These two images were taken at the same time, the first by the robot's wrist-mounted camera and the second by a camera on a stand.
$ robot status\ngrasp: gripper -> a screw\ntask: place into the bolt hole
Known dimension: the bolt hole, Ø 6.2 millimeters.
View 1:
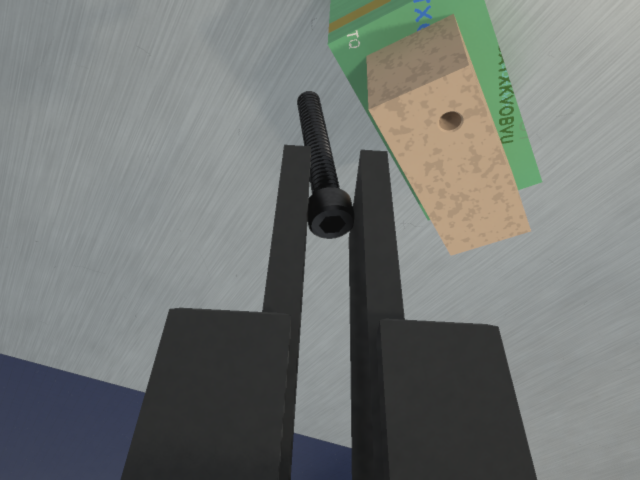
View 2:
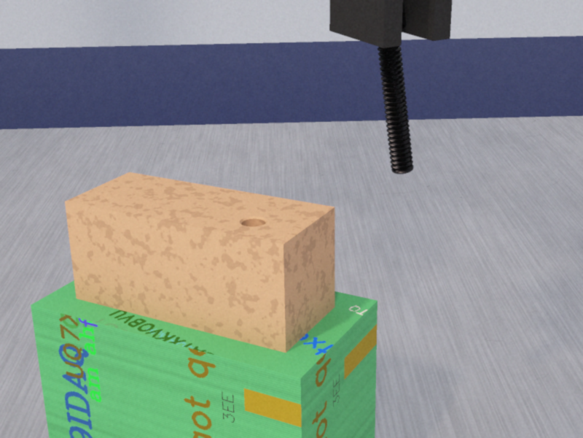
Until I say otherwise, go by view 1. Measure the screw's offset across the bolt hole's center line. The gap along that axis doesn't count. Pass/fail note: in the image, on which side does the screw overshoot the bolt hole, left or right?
Left

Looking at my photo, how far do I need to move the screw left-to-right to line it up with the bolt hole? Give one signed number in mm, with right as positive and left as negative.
+36.5 mm

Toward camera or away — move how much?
17.4 mm away from the camera.

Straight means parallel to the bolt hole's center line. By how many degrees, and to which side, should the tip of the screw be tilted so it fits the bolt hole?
9° to the right
